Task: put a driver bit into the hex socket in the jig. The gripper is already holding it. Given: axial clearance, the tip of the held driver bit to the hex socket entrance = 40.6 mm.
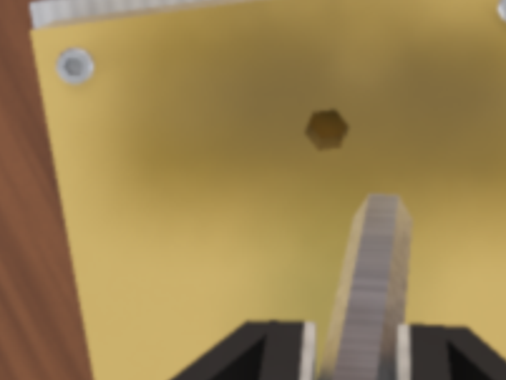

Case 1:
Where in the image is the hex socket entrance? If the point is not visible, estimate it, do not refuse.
(326,130)
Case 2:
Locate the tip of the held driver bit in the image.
(383,217)
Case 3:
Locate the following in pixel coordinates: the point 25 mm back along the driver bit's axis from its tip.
(364,338)
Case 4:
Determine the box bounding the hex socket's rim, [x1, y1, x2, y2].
[305, 109, 348, 150]
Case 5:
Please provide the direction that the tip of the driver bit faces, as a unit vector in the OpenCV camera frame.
[0.08, -0.21, 0.97]
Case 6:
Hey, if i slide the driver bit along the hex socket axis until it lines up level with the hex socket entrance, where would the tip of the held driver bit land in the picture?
(379,125)
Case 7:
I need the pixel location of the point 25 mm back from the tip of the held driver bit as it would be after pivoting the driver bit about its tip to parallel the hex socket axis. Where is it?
(388,317)
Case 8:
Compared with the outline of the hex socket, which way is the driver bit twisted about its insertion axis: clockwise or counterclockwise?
It's twisted clockwise.
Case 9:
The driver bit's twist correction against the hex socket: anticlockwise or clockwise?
The twist correction is anticlockwise.
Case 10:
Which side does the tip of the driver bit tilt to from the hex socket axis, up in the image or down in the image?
up
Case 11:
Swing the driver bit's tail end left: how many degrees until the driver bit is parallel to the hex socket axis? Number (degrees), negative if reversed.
-4
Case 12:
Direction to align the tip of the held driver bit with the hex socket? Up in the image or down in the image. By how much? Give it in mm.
down, 1 mm
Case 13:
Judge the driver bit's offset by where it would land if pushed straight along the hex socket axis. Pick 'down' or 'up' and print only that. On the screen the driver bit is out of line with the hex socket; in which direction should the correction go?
down
